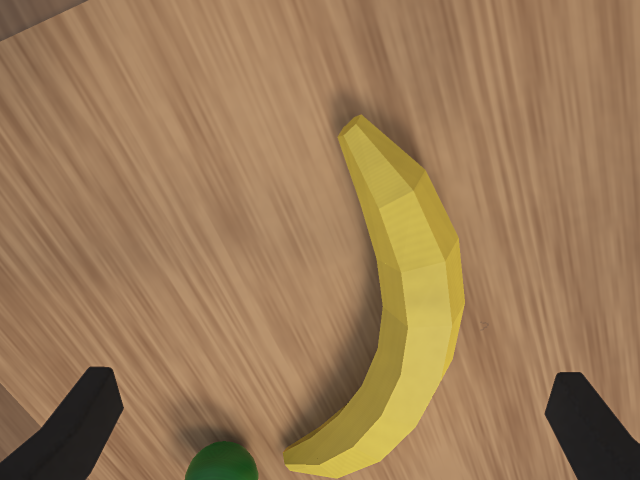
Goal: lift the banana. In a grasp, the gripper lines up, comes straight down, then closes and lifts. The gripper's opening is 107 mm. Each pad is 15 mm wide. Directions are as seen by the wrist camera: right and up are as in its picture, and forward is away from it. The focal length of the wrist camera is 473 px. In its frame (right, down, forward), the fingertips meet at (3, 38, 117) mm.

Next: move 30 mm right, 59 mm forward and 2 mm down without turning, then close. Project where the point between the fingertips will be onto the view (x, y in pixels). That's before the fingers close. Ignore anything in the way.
(409, 346)

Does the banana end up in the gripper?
Yes.

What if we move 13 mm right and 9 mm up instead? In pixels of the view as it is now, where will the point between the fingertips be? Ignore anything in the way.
(383, 356)

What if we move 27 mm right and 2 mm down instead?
(442, 398)

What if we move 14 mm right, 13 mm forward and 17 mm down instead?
(380, 440)
